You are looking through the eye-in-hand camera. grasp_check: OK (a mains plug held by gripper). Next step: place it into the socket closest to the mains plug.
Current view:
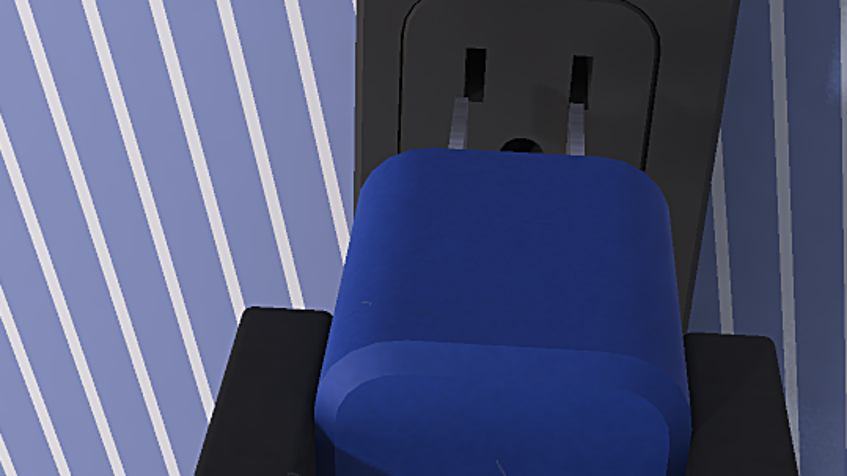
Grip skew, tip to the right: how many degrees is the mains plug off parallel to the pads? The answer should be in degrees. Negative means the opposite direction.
0

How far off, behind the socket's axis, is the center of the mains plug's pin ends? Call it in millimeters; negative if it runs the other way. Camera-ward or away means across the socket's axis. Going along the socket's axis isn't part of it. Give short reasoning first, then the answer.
Tip at (515, 162), socket at (524, 116)
Gap along the axis ≈ 13.0 mm
Pushed straight in, it lands at (518, 107)
Its miss has a component of 8.6 px toward the viewer
Scale that way ≈ 7.22 px/mm
Offset = 8.6 / 7.22 = 1.2 mm
Answer: -1.2

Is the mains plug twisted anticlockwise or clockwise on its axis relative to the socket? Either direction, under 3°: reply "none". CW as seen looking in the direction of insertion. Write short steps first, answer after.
Across its tip, its midline runs from (453, 159) to (578, 166)
Matched to the socket, that would run from (453, 158) to (578, 167)
So it's rolled about 1° anticlockwise
Answer: none

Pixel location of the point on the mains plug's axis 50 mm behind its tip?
(500, 460)

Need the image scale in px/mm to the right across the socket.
8.3

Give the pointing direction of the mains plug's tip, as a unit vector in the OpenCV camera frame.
[0.05, -0.53, 0.85]

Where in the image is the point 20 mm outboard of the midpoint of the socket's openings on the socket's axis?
(520, 205)

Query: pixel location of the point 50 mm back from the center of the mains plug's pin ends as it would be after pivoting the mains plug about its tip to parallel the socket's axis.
(499, 462)

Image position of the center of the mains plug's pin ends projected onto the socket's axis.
(522, 172)

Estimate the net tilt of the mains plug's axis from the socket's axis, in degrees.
0°
